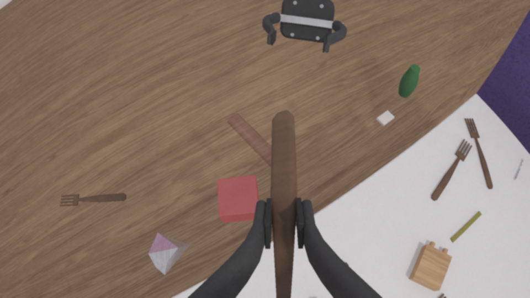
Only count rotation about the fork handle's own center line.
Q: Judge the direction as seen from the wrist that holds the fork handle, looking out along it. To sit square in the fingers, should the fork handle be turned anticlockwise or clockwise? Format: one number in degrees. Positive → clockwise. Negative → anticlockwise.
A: 23.6
